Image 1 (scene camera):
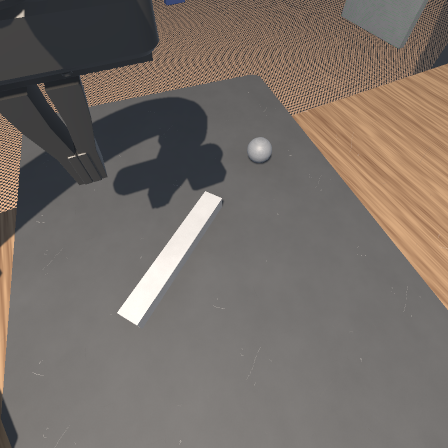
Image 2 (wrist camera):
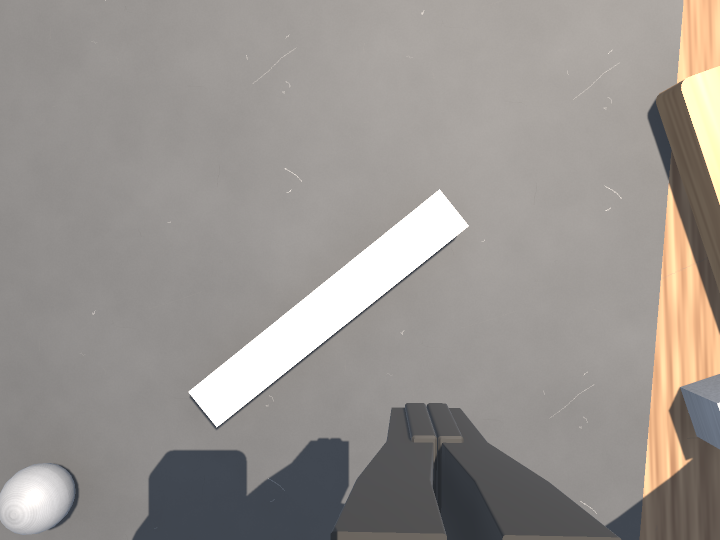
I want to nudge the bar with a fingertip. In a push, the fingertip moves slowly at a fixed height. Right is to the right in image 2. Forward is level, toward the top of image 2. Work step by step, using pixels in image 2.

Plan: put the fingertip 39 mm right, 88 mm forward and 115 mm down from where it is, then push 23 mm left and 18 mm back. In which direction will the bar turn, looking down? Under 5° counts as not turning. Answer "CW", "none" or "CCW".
Center of mass: (328, 308)
Path: (480, 190) to (435, 225)
The line of the push goes through the center of mass.
That leaves almost no lever to turn it.
Answer: none
